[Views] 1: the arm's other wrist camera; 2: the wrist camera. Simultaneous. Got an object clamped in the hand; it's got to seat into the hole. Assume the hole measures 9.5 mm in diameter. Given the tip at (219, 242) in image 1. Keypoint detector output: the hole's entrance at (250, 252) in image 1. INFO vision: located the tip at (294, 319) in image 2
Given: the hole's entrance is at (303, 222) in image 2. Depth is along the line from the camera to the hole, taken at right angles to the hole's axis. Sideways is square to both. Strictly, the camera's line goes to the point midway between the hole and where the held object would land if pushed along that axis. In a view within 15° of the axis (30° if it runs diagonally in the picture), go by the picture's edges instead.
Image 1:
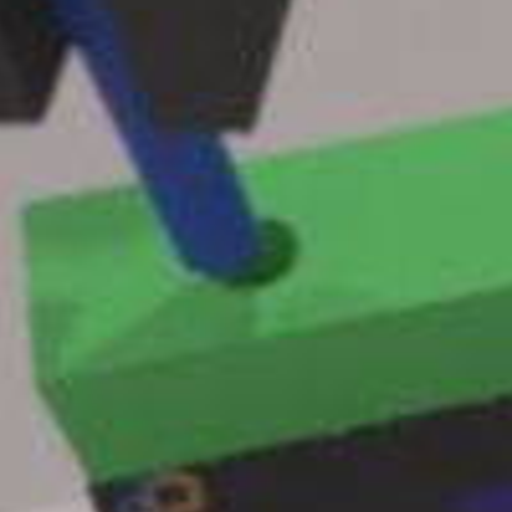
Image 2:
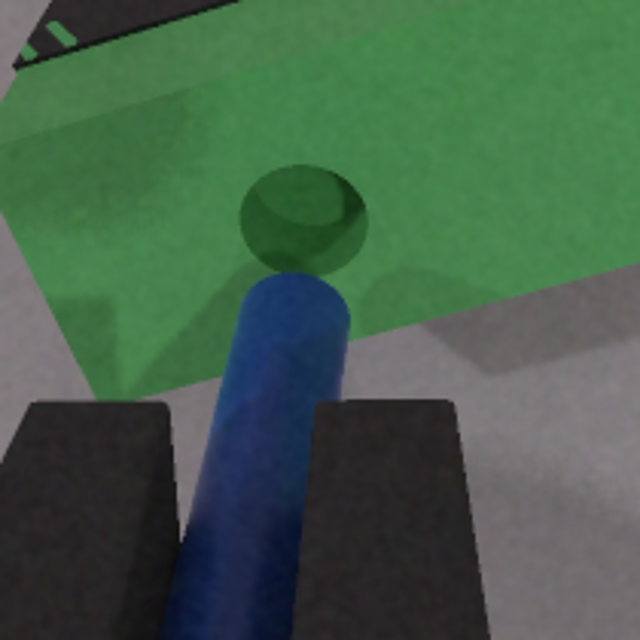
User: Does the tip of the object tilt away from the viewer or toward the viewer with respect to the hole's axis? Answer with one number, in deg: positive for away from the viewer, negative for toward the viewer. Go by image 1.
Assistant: 1

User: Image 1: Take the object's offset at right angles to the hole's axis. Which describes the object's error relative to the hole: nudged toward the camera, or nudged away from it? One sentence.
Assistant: It's nudged toward the camera.

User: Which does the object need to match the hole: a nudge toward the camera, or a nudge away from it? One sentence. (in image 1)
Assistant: It needs a nudge away from the camera.

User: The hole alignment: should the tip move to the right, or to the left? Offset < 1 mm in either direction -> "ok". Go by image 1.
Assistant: Right
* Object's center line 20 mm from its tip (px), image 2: (259, 506)
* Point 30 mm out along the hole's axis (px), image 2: (262, 478)
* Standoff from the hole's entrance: 6.1 mm
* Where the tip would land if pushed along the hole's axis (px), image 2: (301, 275)
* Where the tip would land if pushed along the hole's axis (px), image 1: (237, 288)
